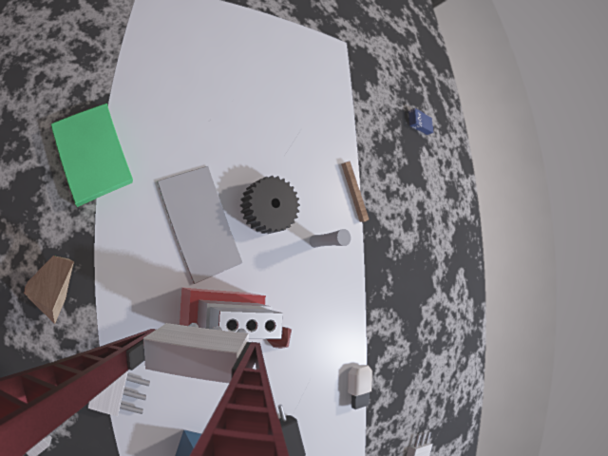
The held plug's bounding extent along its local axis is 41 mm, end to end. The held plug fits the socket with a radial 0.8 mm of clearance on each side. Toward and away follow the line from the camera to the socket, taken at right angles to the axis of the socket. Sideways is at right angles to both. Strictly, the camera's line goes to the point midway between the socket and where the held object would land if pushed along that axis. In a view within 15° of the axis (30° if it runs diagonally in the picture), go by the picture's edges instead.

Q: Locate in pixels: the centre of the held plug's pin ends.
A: (217, 330)
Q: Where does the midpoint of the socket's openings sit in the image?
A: (251, 325)
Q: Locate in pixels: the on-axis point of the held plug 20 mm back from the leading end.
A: (205, 343)
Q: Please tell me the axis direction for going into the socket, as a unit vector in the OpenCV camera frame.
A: [-0.53, 0.11, 0.84]
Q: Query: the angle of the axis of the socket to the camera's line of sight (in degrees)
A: 25
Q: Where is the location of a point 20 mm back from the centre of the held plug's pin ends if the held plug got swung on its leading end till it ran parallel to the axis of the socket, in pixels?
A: (231, 338)
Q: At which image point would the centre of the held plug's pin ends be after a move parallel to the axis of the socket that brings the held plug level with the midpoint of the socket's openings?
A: (205, 322)
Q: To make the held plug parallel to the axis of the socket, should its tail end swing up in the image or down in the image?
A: Up
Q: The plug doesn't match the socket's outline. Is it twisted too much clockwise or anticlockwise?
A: anticlockwise
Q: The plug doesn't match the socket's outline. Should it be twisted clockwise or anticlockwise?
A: clockwise
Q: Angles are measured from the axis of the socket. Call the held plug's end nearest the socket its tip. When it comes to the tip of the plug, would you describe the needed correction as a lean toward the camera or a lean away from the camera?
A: Toward
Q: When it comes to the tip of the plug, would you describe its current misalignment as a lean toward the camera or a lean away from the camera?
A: Away
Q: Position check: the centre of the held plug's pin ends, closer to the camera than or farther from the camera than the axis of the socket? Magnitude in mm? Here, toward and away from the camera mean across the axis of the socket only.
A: 26.3 mm closer
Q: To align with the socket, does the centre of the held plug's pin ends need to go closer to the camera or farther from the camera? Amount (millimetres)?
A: 26.3 mm farther
